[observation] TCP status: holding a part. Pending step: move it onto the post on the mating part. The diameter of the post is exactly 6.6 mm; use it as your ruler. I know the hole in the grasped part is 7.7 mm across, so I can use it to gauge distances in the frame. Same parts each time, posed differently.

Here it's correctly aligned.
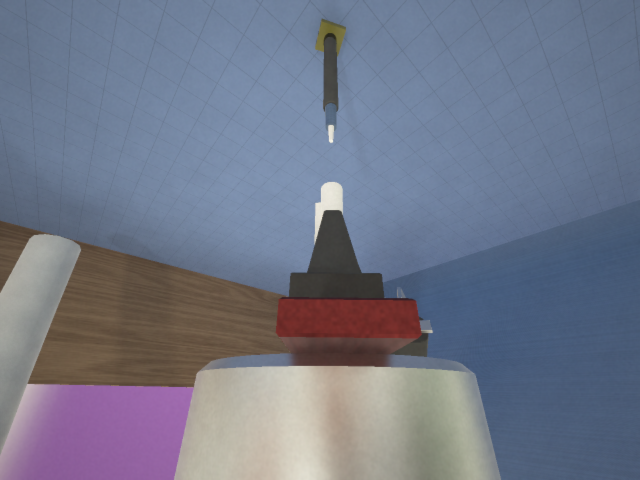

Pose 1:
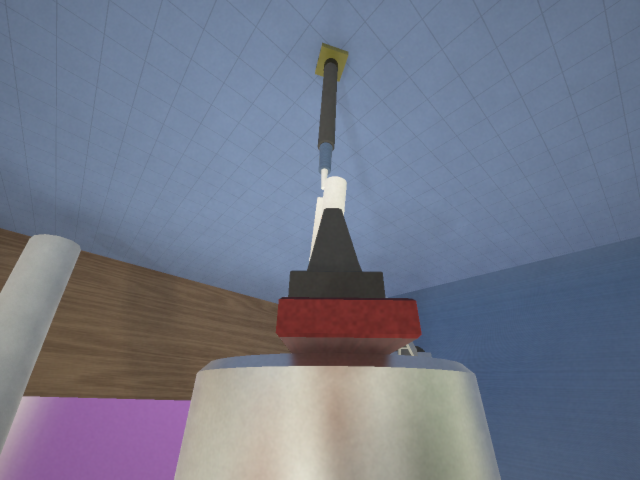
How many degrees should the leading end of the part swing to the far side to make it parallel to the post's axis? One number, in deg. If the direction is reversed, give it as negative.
10.2
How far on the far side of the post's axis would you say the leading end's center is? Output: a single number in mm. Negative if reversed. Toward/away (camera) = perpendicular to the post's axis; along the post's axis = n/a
-5.7
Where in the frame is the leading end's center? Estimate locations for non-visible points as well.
(335, 182)
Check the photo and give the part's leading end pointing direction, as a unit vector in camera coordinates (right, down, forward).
[0.11, -0.94, 0.33]

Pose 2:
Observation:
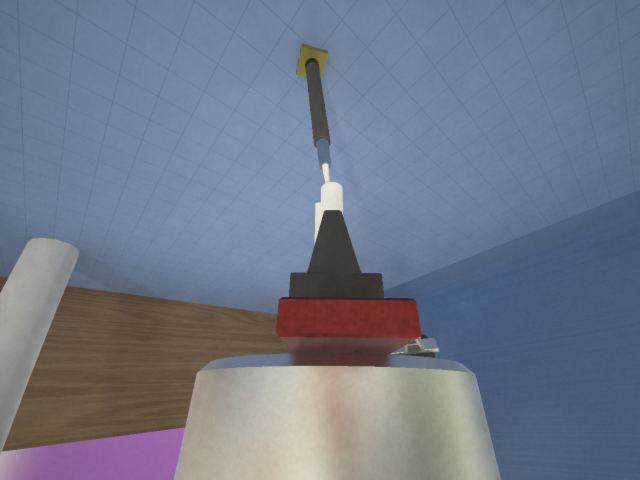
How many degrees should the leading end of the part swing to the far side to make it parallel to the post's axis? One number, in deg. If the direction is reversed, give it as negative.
0.4
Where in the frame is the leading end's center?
(331, 188)
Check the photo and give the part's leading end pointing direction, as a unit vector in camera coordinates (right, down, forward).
[0.01, -0.87, 0.49]

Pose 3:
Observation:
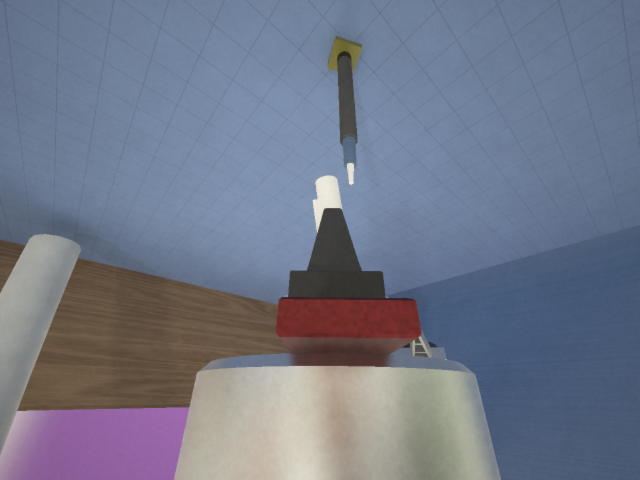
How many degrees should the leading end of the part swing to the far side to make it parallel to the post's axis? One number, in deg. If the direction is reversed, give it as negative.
13.0
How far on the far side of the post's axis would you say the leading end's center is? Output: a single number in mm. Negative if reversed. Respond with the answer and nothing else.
-3.4
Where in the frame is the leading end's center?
(326, 181)
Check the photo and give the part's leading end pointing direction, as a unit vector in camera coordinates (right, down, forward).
[-0.14, -0.95, 0.29]

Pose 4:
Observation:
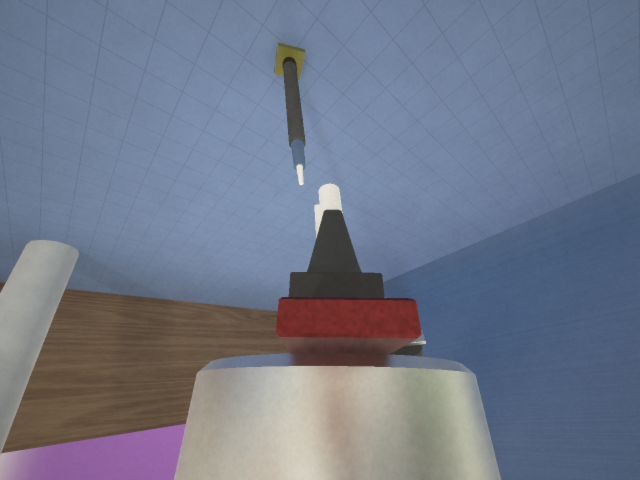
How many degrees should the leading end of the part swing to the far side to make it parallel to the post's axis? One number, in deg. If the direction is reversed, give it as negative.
-3.2
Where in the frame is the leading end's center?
(329, 190)
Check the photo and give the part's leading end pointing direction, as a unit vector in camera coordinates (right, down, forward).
[-0.06, -0.84, 0.54]

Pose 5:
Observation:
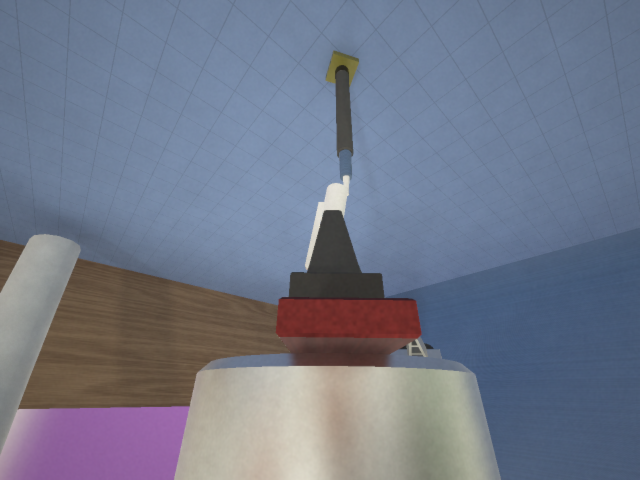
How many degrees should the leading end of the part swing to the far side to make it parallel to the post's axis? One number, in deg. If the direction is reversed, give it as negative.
-2.5
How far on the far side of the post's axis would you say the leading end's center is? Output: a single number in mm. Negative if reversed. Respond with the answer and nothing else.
-4.6
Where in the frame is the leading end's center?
(337, 190)
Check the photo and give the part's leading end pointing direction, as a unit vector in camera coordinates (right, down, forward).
[0.16, -0.84, 0.51]

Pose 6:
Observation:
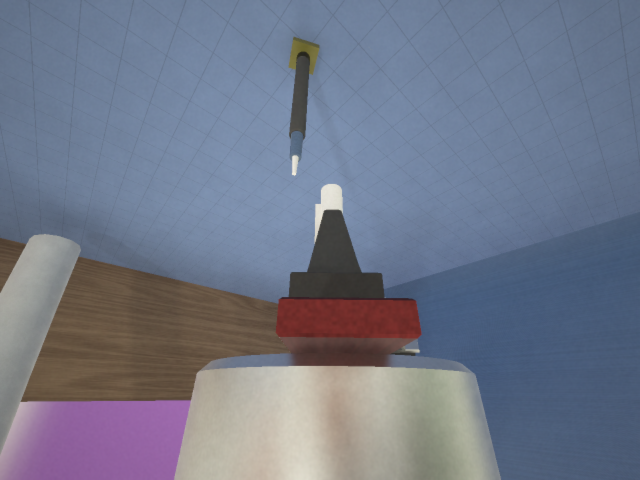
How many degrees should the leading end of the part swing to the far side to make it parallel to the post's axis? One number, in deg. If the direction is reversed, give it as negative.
-3.2
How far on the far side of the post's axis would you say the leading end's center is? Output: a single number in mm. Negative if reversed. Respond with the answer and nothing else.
-1.2
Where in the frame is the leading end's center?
(331, 190)
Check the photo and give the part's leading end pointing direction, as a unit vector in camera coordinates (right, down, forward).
[0.01, -0.84, 0.54]

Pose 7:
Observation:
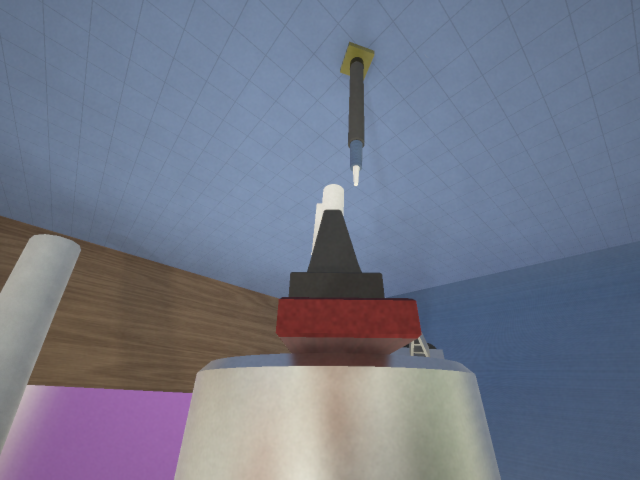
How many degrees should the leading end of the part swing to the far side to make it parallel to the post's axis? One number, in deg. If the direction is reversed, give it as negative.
-4.1
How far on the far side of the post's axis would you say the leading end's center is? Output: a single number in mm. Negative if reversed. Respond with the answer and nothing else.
-1.6
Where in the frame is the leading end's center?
(333, 191)
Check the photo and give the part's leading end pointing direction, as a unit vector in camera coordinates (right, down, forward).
[0.07, -0.83, 0.55]
